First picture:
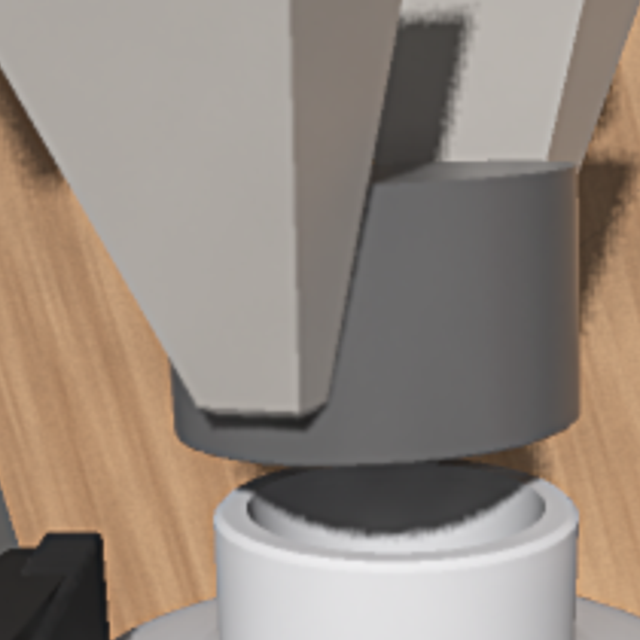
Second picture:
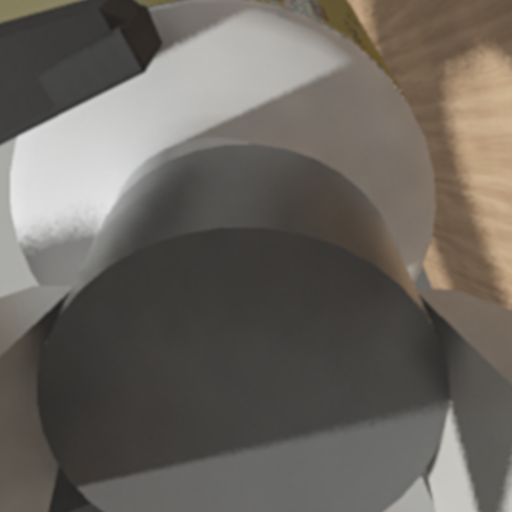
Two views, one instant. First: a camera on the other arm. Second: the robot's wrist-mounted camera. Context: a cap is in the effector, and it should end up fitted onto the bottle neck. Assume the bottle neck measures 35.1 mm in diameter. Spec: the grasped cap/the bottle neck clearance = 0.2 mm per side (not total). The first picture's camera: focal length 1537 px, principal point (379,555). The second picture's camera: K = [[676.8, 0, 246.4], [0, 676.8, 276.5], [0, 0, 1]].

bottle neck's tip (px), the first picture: (396,503)
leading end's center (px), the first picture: (377,420)
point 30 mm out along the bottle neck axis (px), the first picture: (394,185)
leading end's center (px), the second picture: (244,294)
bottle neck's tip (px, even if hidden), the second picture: (213,292)
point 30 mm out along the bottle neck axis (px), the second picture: (193,452)
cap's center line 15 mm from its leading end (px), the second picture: (243,363)
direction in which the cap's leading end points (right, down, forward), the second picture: [0.00, -0.47, 0.88]
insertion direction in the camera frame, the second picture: [0.03, -0.52, 0.85]
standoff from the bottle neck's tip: 6.8 mm
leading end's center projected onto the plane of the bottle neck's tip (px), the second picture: (245,267)
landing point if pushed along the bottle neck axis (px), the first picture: (378,486)

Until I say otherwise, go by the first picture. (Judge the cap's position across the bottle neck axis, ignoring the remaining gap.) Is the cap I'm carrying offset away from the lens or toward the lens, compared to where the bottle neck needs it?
It's offset away from the lens.

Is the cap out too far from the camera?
Yes

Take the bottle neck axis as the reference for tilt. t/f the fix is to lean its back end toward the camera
true

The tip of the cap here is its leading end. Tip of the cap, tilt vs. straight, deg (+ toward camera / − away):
3°

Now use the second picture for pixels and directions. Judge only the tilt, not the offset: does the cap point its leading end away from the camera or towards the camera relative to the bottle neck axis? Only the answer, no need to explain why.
away

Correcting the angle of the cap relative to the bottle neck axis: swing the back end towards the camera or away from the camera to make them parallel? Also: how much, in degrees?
3° away

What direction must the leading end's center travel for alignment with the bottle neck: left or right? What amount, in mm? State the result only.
4.1 mm left

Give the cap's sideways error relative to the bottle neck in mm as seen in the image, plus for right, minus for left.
+4.1 mm
